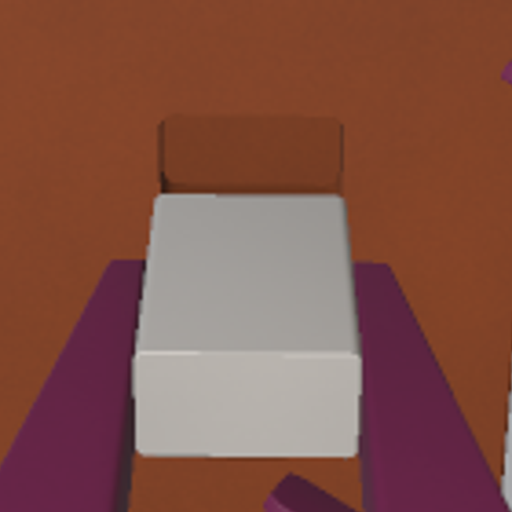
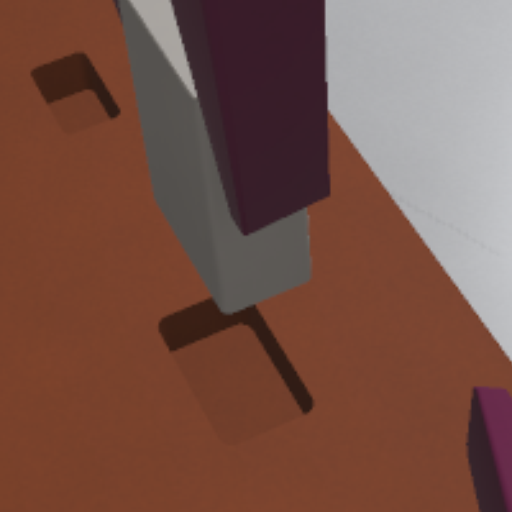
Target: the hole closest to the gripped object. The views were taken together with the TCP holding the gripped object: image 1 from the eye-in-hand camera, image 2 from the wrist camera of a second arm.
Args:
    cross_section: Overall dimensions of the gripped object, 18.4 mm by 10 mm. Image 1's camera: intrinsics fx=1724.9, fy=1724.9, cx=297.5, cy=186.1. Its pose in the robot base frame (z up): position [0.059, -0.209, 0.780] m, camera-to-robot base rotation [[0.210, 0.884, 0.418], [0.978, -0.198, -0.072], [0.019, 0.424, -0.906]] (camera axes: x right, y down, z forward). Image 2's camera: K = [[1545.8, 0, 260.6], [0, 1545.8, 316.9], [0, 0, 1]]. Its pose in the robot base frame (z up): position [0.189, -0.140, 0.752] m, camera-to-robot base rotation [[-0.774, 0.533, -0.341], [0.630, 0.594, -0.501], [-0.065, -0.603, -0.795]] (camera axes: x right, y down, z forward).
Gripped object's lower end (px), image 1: (250, 241)
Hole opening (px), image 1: (251, 164)
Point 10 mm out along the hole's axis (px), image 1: (251, 203)
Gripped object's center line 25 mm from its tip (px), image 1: (248, 375)
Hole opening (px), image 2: (234, 363)
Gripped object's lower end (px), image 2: (231, 236)
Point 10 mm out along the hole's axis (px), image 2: (226, 310)
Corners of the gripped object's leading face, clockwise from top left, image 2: (151, 195), (237, 161), (314, 279), (224, 317)
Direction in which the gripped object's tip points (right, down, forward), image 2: [0.06, 0.60, 0.80]
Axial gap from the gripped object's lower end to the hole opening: 0.0216 m
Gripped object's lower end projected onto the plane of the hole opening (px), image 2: (246, 358)
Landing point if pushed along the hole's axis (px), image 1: (251, 151)
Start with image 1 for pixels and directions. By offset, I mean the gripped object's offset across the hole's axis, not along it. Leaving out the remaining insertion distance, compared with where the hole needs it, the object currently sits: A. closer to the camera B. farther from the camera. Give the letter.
A
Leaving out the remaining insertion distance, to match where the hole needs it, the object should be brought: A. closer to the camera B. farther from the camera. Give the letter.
B
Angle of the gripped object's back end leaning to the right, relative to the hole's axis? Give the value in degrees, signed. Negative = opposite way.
0
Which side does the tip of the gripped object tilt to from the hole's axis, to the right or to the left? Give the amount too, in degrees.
0°
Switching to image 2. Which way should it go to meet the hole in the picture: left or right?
Left
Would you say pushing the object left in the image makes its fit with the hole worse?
No
